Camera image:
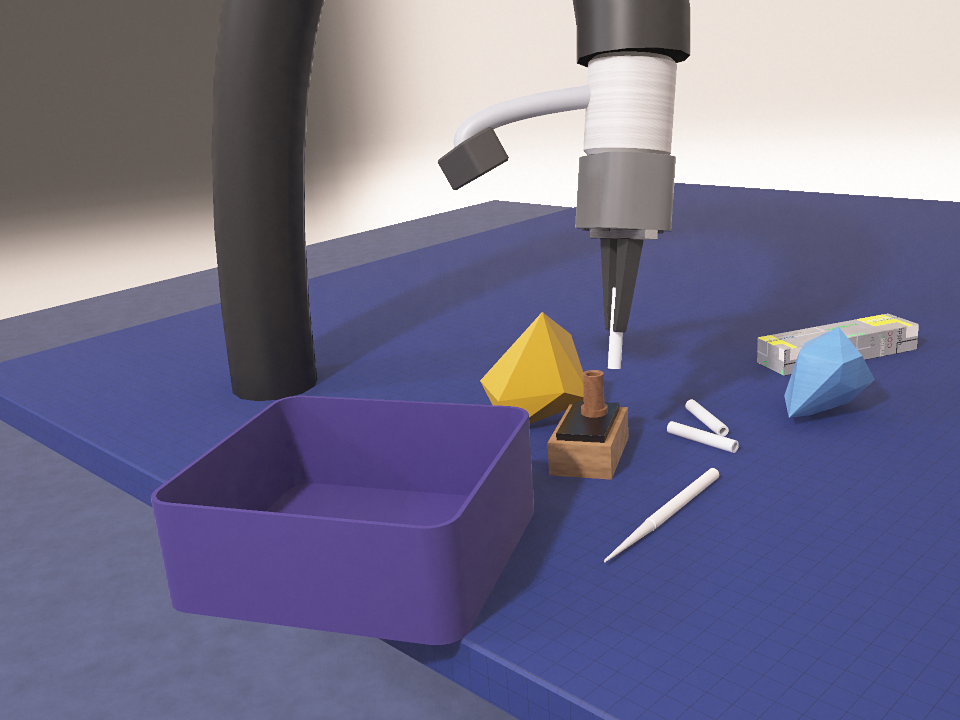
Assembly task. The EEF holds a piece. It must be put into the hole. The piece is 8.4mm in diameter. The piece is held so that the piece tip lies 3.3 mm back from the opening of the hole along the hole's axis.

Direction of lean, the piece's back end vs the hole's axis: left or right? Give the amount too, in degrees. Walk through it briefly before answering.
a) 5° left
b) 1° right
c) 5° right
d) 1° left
Lower end at (614, 368)
20 mm back along its center line: (616, 337)
If it were straight, that would be at (613, 338)
The difference has a component of 2.9 px right
At about 1.57 px/mm, that's 2.9 / 1.57 = 1.8 mm
Its back end leans asin(1.8 / 20) = 5° that way, so its lower end points left
So: c
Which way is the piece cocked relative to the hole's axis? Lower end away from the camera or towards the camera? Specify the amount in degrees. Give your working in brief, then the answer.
If it were straight, the piece would be seen about 70° from end-on
It's seen about 83° from end-on
Its back end leans 83 - 70 = 13° away from the camera, so its lower end points towards the camera
So: towards, 13°
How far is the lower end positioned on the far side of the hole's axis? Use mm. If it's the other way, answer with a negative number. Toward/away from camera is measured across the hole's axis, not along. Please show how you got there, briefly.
Lower end at (614, 368), hole at (593, 373)
Gap along the axis ≈ 3.3 mm
Pushed straight in, it lands at (614, 373)
Its miss has a component of 0.2 px towards the camera
Scale that way ≈ 0.52 px/mm
Offset = 0.2 / 0.52 = 0.4 mm
So: -0.4
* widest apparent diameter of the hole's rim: 14 px
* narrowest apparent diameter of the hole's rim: 5 px
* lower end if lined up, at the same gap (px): (592, 368)
